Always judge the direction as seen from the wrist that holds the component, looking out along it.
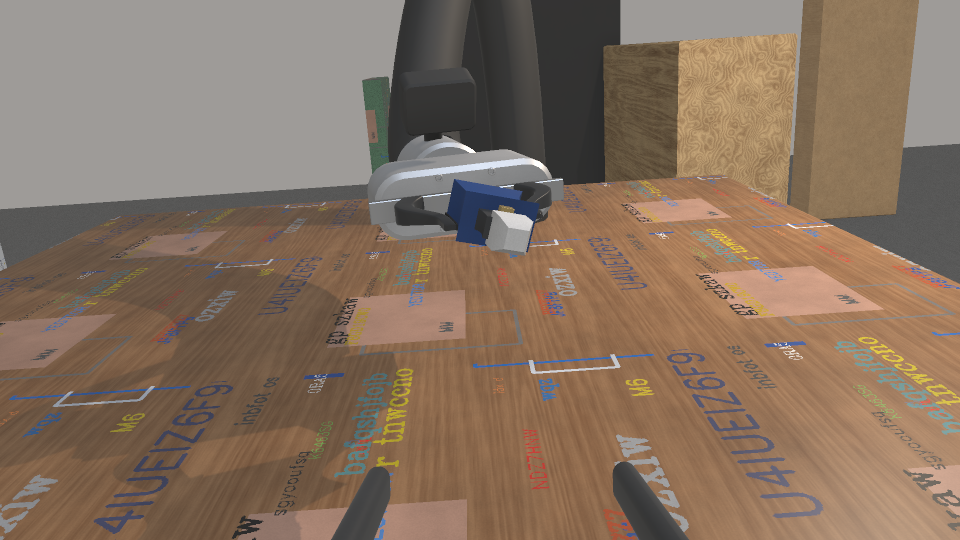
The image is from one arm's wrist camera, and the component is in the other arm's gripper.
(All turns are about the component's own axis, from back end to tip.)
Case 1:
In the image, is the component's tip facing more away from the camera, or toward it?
toward
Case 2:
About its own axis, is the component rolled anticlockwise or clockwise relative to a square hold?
anticlockwise
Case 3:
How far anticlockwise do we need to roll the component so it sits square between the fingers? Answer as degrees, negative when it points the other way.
-16.9
